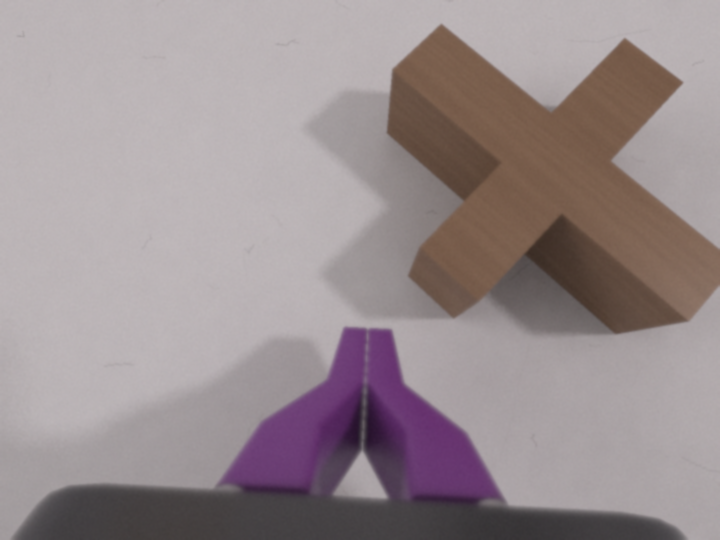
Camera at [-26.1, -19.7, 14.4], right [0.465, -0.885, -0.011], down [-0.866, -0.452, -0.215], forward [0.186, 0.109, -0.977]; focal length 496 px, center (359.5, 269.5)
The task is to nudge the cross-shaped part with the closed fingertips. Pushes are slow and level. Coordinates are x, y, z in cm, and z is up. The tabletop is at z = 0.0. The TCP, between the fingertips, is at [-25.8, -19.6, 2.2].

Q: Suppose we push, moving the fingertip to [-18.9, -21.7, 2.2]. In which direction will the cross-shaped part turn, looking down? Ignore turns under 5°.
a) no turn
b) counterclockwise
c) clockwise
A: a

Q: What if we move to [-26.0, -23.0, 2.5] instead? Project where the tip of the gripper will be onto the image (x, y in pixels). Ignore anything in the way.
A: [494, 439]
